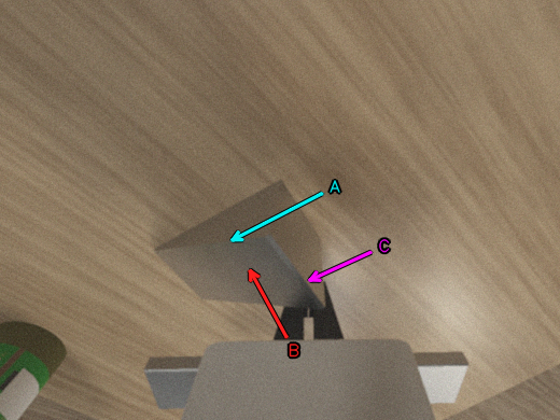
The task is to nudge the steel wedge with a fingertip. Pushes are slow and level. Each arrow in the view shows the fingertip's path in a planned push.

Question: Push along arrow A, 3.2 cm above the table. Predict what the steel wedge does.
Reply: It slides, and turns counterclockwise by about 35° (seen from above).
